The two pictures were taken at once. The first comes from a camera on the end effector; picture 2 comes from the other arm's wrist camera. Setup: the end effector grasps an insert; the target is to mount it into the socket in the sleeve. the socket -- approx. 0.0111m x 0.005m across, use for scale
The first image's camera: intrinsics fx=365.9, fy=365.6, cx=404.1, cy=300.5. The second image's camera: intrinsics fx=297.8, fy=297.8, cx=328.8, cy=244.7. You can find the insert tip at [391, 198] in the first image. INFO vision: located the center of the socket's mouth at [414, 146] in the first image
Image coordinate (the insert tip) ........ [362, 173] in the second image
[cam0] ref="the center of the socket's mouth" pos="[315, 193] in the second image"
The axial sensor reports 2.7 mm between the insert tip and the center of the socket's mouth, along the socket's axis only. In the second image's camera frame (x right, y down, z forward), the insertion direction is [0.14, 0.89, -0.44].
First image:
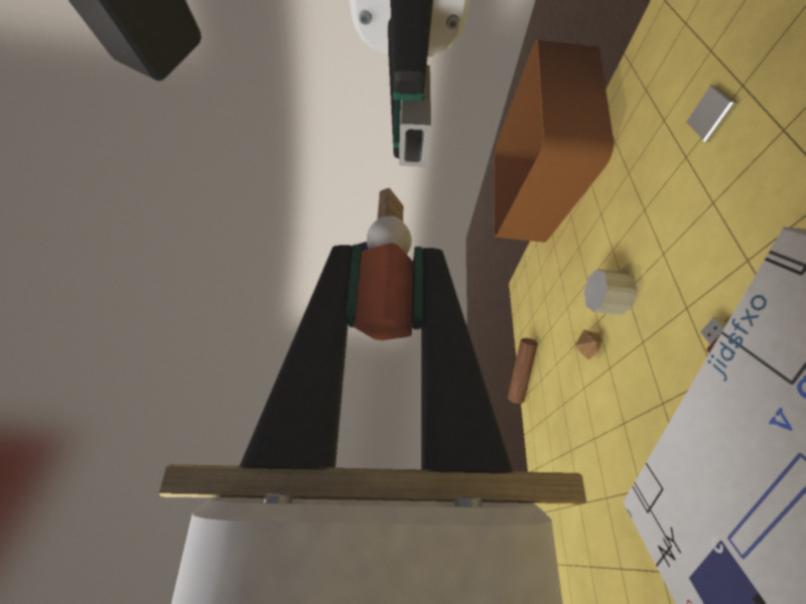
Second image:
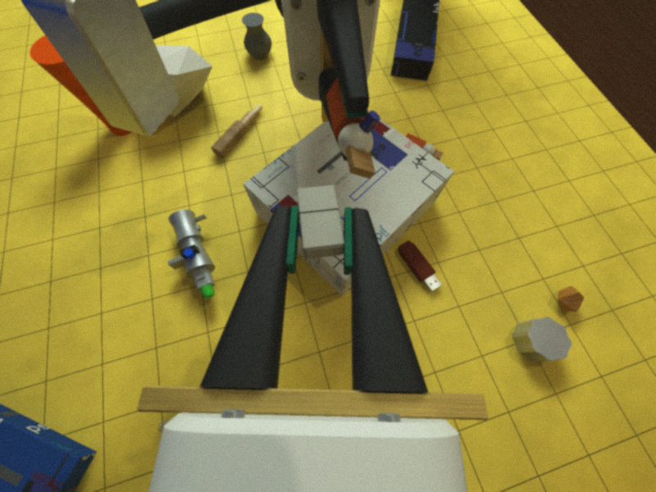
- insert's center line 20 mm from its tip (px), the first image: [388, 251]
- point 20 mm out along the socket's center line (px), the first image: [413, 204]
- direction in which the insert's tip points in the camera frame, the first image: [0.03, -0.90, 0.43]
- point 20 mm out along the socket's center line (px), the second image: [310, 154]
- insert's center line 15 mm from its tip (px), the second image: [355, 143]
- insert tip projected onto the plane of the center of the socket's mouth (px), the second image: [364, 178]
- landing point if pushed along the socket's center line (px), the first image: [392, 192]
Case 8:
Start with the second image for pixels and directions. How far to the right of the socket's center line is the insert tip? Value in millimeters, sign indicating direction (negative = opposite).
19
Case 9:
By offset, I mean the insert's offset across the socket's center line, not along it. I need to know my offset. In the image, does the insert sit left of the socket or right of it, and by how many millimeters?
Right of it, 19 mm
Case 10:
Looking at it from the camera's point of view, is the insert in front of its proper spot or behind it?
front
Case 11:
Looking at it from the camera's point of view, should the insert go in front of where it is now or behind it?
behind
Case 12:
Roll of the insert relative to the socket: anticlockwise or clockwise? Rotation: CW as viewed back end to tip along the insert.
anticlockwise
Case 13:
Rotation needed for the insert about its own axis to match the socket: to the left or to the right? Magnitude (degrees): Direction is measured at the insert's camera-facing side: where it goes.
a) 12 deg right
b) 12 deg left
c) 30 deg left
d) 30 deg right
c
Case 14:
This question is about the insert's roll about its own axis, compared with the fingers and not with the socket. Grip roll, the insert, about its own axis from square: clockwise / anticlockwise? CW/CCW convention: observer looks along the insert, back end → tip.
anticlockwise
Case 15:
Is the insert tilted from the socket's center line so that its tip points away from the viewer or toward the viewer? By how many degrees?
1 deg away
